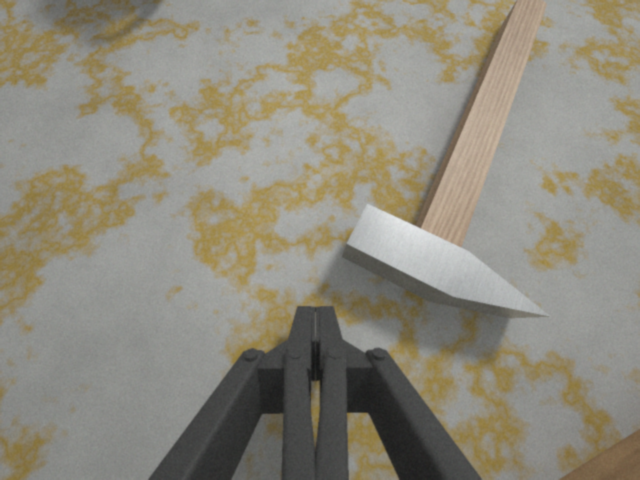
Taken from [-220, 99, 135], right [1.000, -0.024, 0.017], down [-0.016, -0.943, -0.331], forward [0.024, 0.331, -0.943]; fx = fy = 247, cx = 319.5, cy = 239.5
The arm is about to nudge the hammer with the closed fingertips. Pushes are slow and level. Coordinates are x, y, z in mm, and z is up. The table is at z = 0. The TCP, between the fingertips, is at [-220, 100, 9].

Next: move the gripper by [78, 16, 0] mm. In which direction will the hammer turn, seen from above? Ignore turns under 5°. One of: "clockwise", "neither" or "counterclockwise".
counterclockwise

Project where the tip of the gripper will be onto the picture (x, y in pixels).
[468, 288]

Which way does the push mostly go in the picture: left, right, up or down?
right

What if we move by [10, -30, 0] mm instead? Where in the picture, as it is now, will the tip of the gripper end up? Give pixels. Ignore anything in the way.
[339, 394]

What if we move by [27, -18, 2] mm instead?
[376, 365]

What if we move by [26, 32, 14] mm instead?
[369, 250]

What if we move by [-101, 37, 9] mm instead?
[105, 248]
